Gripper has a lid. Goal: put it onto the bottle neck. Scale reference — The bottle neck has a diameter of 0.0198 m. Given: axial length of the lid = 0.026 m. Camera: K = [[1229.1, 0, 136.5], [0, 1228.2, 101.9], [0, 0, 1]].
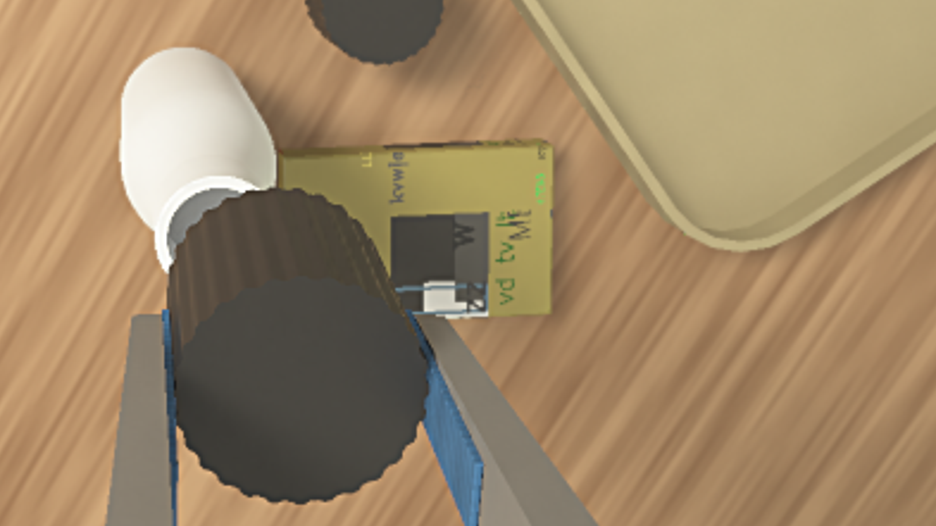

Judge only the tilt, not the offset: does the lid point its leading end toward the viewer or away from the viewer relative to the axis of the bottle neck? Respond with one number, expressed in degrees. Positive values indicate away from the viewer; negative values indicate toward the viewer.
-6

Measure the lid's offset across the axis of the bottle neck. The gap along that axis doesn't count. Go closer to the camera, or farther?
Farther.

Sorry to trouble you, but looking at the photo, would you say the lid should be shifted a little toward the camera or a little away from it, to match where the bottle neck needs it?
away

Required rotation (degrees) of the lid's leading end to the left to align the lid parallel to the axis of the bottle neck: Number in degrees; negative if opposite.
+3

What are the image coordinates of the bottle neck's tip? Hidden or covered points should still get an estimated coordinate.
(218, 238)

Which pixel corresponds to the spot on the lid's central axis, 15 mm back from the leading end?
(288, 344)

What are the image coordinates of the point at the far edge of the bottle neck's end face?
(237, 296)

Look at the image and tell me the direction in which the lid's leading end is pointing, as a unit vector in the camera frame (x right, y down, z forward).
[0.00, -0.29, 0.96]

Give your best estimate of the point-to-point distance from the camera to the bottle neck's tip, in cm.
19.2 cm

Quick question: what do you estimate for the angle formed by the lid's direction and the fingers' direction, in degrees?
0

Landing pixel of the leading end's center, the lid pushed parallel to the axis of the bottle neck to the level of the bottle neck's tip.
(245, 211)

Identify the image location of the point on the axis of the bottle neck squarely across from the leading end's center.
(241, 320)
